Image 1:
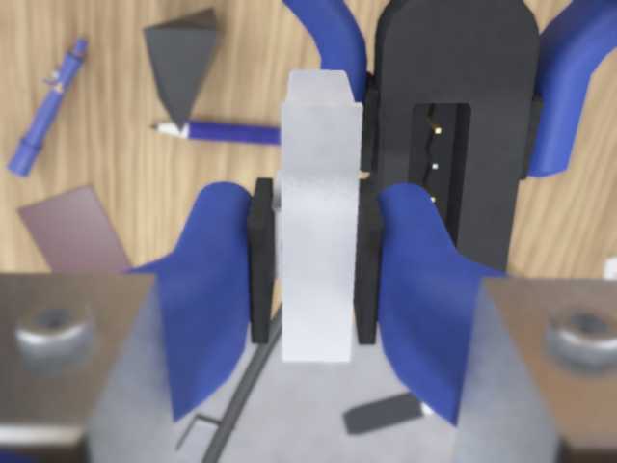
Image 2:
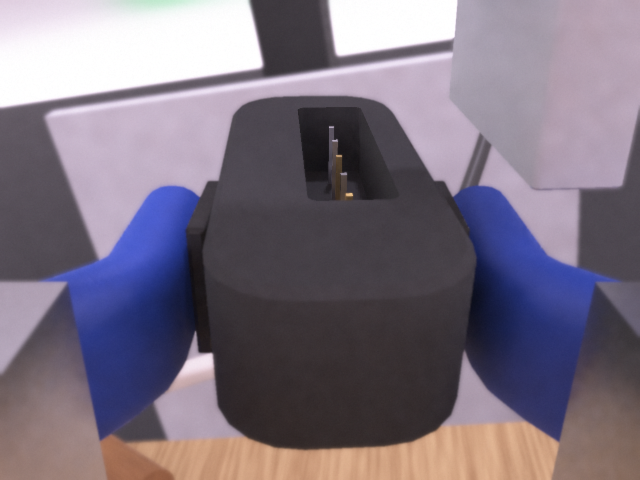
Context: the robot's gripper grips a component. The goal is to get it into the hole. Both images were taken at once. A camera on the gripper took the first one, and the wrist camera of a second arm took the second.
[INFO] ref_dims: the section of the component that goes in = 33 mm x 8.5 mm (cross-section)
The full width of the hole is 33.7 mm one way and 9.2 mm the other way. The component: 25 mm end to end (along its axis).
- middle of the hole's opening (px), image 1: [433, 203]
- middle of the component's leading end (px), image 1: [316, 174]
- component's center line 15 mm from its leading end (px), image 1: [317, 213]
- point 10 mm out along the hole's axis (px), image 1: [445, 228]
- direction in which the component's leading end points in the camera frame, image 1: [0.00, -0.43, 0.90]
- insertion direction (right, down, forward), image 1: [0.02, -0.42, 0.91]
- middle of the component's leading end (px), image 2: [517, 134]
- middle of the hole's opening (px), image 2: [339, 144]
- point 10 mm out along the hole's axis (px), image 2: [340, 61]
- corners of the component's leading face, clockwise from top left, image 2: [447, 99], [508, 97], [625, 189], [531, 192]
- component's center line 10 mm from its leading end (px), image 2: [529, 43]
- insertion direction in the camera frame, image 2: [0.00, 0.89, 0.45]
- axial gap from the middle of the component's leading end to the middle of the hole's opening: 2.9 mm
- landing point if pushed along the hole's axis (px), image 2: [514, 158]
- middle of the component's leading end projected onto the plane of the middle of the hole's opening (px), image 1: [316, 168]
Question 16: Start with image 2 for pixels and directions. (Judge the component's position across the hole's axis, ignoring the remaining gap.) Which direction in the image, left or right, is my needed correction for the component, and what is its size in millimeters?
Left, 20.6 mm
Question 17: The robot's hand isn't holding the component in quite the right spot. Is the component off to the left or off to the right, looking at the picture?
It's off to the right.
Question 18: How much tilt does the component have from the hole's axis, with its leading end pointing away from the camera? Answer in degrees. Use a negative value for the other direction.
0
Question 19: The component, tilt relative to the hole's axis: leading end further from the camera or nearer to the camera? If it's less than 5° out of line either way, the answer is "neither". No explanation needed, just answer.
neither
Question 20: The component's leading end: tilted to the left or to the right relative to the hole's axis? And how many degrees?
right, 1°
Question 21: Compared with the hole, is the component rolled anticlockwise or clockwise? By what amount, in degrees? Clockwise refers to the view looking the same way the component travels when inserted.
clockwise, 1°
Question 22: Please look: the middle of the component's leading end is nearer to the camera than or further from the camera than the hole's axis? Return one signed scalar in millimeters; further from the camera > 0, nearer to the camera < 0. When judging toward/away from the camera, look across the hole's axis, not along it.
-1.3
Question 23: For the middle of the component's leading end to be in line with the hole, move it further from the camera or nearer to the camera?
further
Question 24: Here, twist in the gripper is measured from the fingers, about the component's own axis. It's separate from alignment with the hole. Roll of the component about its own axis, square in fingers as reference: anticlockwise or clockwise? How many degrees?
0°
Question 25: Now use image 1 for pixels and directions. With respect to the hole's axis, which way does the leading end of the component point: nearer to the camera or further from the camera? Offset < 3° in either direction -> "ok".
ok
